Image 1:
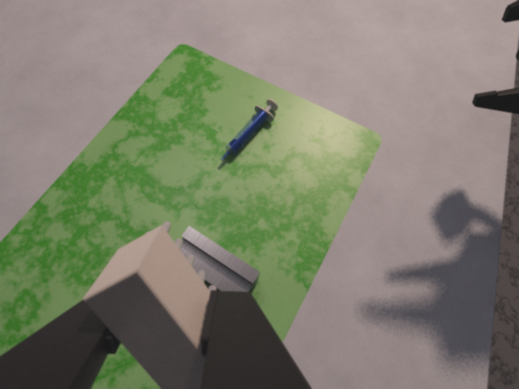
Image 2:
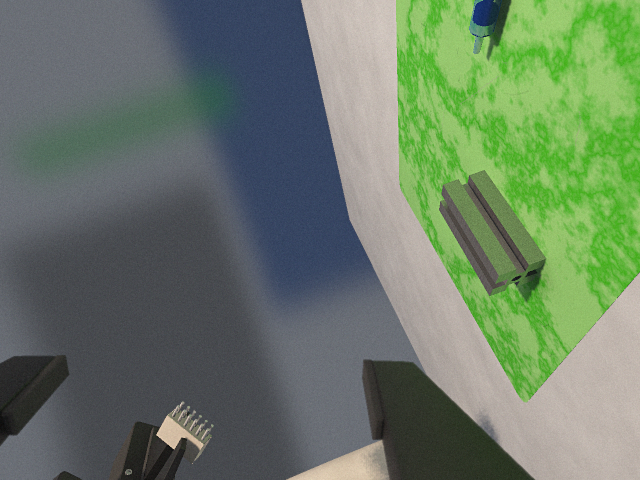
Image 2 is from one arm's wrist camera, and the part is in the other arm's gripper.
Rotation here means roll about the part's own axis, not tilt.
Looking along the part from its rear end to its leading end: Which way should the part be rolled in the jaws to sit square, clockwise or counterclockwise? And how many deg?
31° clockwise
